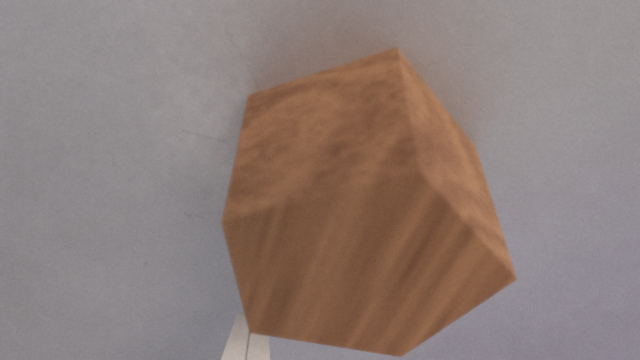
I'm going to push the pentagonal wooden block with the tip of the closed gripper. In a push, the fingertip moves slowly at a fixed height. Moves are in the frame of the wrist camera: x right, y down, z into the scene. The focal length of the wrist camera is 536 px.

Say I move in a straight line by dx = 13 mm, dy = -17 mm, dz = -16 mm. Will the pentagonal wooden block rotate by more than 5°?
No
